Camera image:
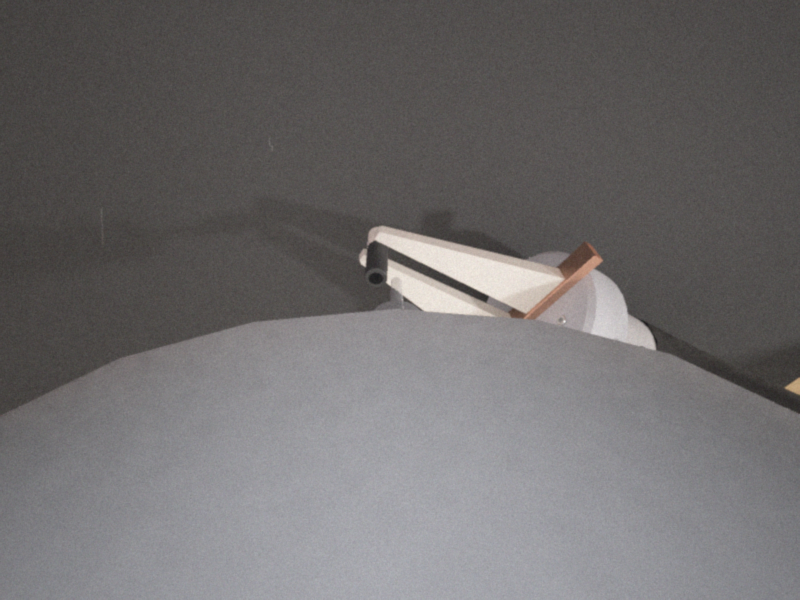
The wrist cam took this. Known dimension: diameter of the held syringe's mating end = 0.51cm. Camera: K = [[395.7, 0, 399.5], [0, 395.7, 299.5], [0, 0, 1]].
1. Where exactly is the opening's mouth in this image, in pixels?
[375, 278]

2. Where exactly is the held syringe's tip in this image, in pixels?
[396, 281]

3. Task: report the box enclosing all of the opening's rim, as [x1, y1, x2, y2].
[368, 272, 383, 284]

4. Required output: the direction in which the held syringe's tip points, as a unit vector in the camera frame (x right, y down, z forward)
[-0.01, -0.64, 0.77]

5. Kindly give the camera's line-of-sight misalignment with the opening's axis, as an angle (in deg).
37

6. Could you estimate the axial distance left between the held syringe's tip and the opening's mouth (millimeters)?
1.1

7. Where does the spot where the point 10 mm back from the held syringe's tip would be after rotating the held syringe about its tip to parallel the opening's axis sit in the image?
[396, 297]

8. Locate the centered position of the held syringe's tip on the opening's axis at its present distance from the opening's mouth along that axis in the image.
[375, 280]

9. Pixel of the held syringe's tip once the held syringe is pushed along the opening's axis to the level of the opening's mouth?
[396, 279]

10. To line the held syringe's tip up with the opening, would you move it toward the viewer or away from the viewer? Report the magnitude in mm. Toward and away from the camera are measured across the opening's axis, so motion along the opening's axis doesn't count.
0.2 mm toward

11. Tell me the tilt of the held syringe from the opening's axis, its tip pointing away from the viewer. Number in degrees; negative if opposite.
0

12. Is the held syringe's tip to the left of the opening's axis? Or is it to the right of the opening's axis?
Right
